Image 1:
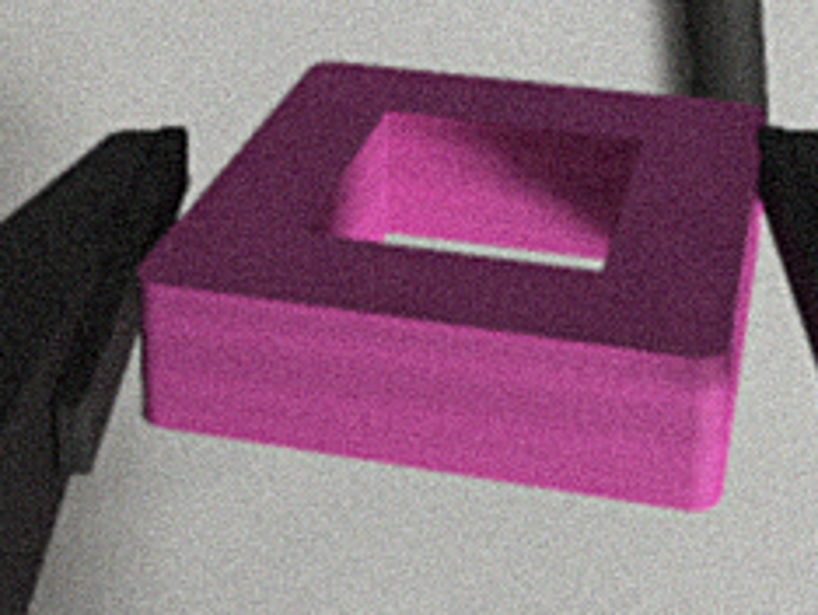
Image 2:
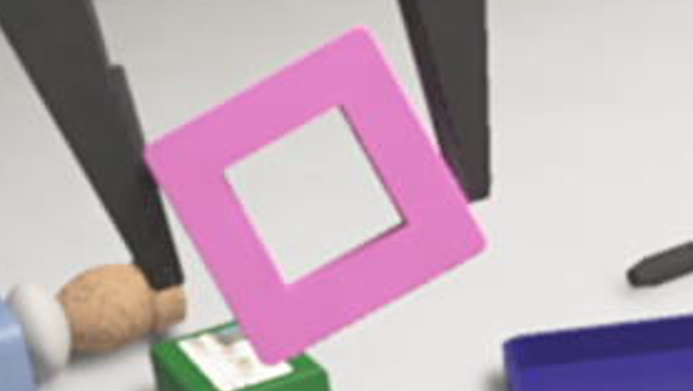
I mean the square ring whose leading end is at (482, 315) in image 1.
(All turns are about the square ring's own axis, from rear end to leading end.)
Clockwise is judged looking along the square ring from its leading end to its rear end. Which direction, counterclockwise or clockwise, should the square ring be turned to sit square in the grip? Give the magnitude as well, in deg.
clockwise, 13 degrees
